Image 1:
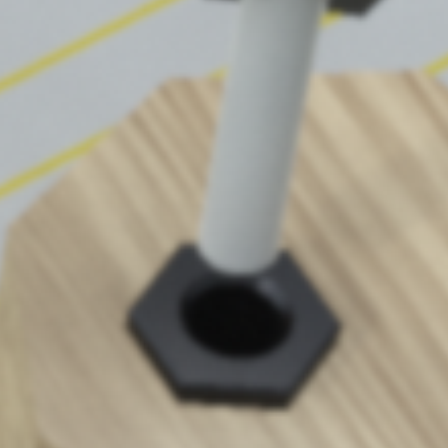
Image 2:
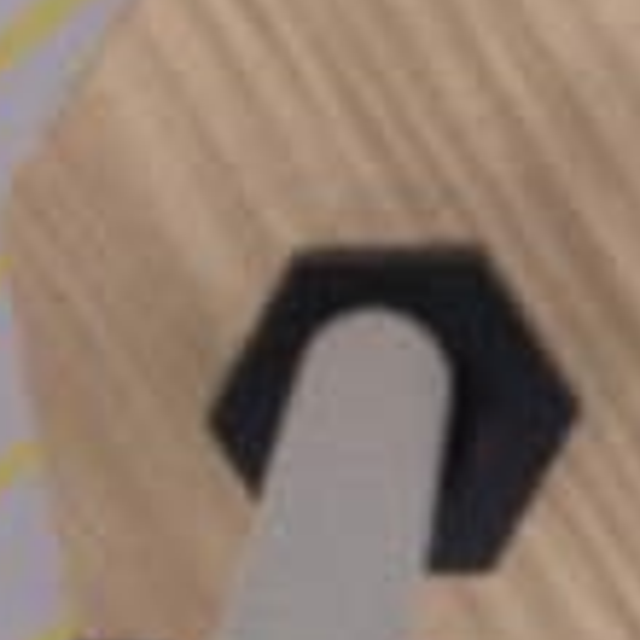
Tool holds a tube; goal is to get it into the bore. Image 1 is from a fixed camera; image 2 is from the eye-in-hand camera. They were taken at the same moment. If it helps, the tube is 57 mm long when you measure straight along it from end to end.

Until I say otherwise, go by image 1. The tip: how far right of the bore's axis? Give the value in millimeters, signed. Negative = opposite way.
-1.3
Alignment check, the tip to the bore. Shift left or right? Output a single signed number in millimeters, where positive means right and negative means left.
1.3
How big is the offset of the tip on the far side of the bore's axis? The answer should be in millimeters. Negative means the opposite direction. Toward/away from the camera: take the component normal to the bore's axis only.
4.2
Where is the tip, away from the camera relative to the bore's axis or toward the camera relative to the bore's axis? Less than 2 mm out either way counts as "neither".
Away
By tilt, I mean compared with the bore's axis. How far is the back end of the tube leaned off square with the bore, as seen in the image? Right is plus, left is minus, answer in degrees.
-2°
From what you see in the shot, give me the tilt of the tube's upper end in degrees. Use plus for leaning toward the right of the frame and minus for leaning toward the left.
-2°
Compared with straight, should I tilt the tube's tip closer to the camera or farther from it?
Farther from the camera.
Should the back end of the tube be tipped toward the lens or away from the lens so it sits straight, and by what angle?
Toward the lens, 2°
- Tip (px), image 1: [238, 242]
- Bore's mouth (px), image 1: [236, 314]
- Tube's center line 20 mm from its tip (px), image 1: [263, 103]
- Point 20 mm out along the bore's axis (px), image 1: [266, 183]
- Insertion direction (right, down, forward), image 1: [0.01, 0.57, 0.82]
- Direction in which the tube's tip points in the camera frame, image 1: [0.03, 0.60, 0.80]
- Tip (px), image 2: [374, 384]
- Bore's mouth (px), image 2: [392, 422]
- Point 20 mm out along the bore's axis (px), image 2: [373, 587]
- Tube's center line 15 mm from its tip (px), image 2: [350, 493]
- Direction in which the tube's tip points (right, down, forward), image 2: [0.04, -0.08, 1.00]
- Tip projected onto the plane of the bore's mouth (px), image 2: [379, 345]
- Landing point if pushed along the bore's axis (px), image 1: [230, 279]
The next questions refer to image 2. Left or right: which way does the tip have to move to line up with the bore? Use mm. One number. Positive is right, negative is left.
1.2
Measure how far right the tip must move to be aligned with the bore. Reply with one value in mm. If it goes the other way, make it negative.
1.2
